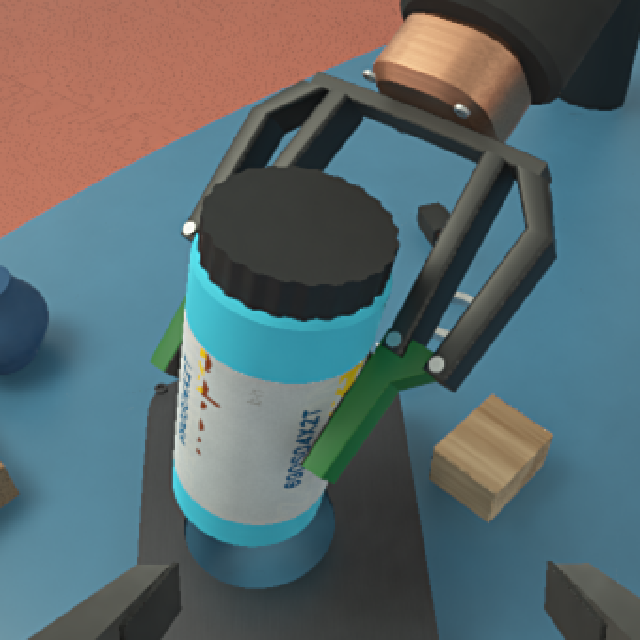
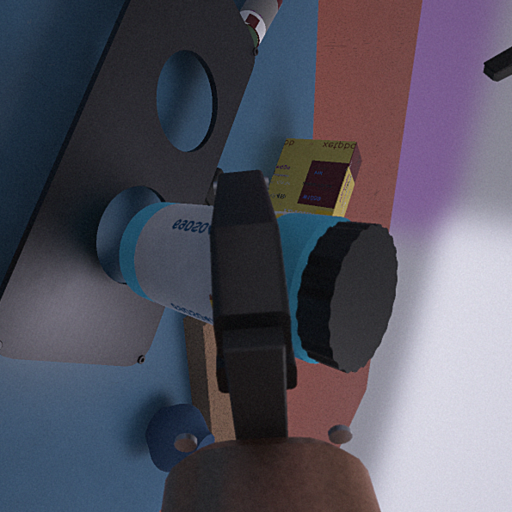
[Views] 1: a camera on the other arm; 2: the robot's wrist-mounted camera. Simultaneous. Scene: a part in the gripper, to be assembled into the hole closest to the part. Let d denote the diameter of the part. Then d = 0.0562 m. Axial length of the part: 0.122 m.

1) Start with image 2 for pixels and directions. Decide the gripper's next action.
Tilt the part's tail end 11° further from the camera, pivoting on its leading end. Shift the part 5.0 mm toward the top of the picture and 2.1 mm nearer to the camera. Then guide it straight in.

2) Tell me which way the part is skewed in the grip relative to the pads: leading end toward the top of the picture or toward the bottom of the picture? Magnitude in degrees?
Down, 8°
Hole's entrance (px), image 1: (259, 520)
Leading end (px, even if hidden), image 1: (247, 484)
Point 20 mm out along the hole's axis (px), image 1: (254, 492)
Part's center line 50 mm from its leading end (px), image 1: (264, 397)
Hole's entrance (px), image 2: (138, 236)
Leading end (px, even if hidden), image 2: (161, 251)
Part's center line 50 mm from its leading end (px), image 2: (222, 265)
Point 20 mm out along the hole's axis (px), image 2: (163, 242)
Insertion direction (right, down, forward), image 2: [-0.82, -0.21, 0.53]
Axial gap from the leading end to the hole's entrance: 18.4 mm
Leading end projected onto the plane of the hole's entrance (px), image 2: (138, 245)
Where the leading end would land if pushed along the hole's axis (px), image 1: (251, 511)

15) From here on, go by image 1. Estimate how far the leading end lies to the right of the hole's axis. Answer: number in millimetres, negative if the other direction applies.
-2.3

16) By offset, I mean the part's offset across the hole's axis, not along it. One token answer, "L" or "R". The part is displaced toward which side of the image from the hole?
L
